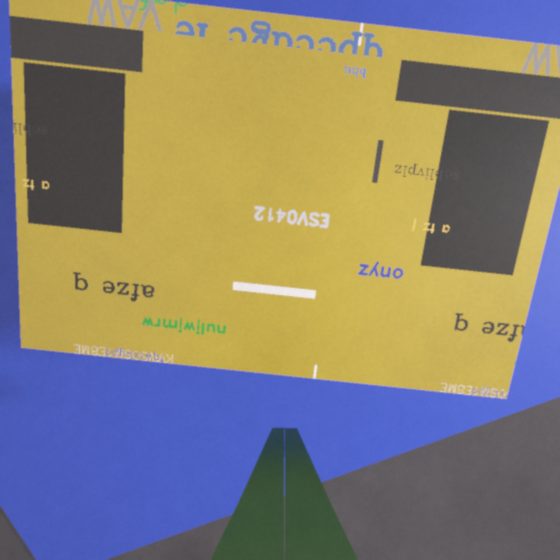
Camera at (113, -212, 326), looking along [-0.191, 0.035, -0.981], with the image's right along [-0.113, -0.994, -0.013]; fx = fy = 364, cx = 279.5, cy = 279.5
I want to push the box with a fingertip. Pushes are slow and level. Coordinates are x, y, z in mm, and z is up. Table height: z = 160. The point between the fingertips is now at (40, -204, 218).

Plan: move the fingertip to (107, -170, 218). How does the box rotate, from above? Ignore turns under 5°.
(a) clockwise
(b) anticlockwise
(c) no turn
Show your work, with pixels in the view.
The push goes from (284, 433) to (145, 244).
In the view, it goes mostly up.
The center of mass is at (283, 210).
The push's line passes left of the center of mass.
Pushing up, left of the center of mass, turns it clockwise.
Answer: a
